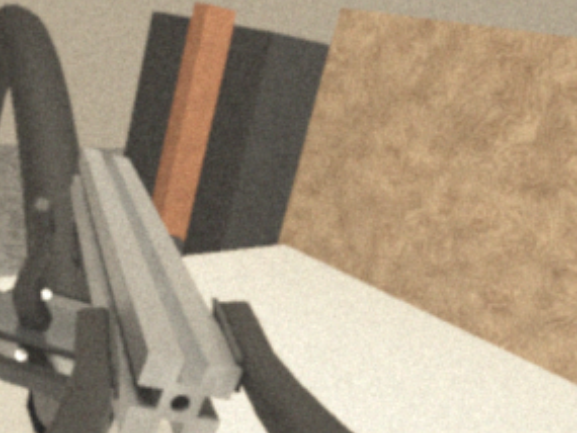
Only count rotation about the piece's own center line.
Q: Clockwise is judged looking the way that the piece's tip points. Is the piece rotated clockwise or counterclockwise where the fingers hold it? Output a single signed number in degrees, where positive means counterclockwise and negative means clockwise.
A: -19
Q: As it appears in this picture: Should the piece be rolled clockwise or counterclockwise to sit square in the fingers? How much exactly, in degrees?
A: 19° counterclockwise
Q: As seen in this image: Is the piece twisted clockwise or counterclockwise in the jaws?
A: Clockwise
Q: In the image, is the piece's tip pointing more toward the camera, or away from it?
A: Away
